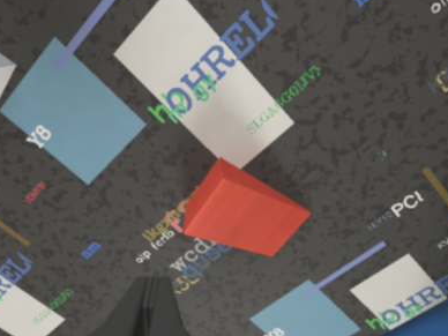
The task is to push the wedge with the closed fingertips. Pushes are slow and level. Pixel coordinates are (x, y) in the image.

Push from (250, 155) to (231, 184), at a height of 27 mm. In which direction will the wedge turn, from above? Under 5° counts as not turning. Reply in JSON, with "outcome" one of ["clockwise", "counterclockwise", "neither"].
{"outcome": "counterclockwise"}
